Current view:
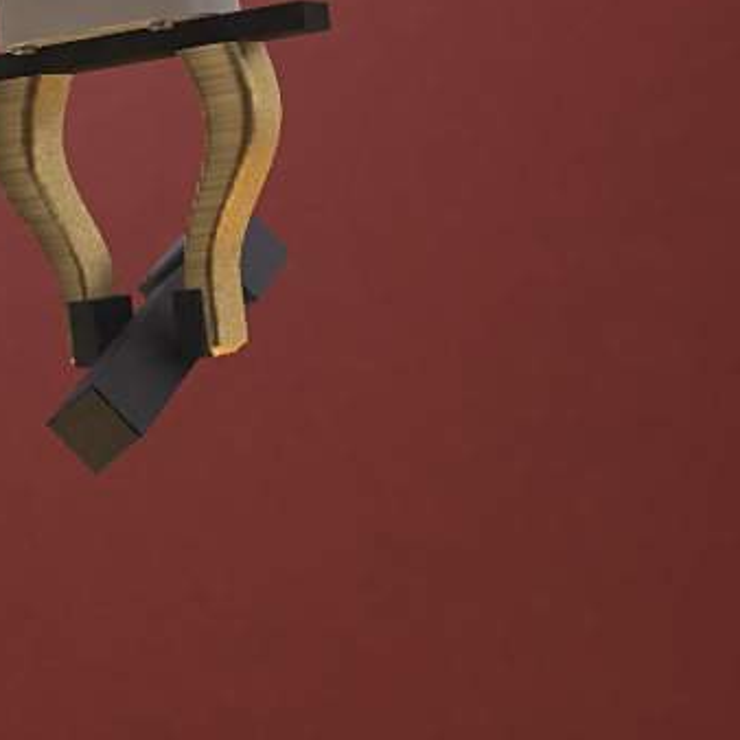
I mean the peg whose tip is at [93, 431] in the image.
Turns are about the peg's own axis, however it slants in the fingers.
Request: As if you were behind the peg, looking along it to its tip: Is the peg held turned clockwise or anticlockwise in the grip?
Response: clockwise

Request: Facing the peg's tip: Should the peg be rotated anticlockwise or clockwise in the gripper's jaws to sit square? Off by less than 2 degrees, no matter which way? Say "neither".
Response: clockwise

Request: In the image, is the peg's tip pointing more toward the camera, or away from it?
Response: toward

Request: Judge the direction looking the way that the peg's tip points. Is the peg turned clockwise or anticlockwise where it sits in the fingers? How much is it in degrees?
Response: clockwise, 30 degrees
